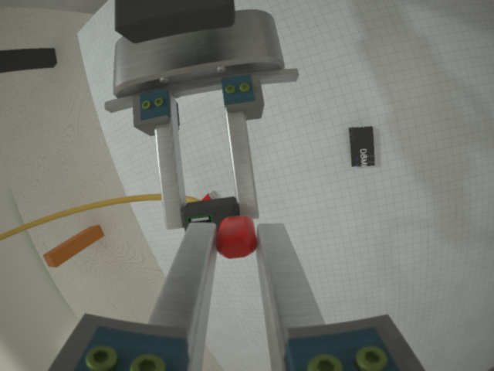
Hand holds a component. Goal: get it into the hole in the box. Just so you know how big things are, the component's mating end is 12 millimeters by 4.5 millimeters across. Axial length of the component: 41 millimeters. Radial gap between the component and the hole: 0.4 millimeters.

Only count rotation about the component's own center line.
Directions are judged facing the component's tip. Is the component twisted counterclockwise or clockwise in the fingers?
clockwise

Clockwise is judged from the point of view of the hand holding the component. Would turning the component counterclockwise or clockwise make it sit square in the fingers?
clockwise

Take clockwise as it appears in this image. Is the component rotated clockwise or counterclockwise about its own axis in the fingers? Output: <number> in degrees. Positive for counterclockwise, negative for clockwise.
8
